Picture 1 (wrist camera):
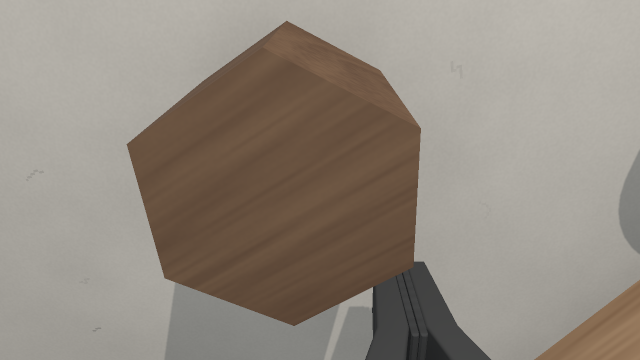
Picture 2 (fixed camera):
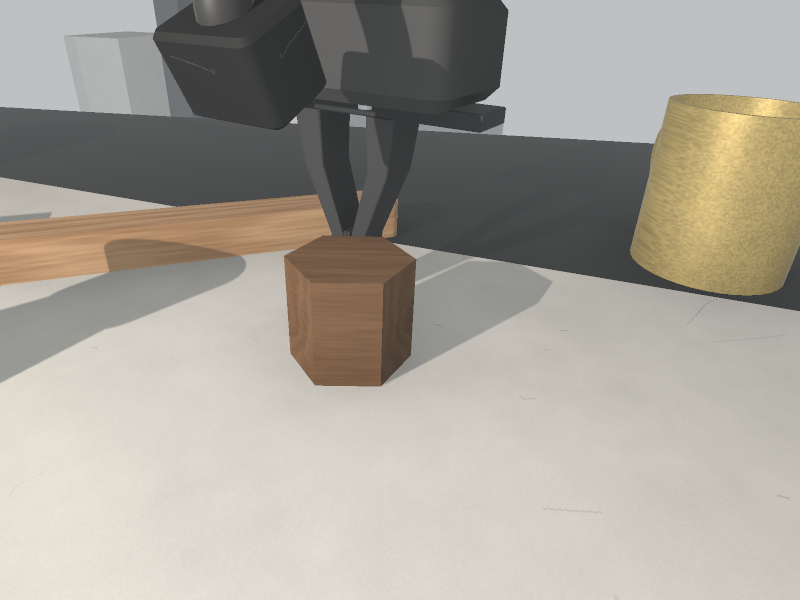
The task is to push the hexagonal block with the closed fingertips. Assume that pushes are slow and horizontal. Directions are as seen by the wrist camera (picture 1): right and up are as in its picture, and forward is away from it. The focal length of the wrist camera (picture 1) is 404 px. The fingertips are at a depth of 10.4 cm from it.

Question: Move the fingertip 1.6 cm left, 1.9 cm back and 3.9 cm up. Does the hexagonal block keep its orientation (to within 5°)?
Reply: No.

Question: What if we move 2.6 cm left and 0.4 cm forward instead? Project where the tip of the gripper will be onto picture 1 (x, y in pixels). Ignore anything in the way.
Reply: (297, 283)

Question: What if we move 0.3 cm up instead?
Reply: (397, 275)
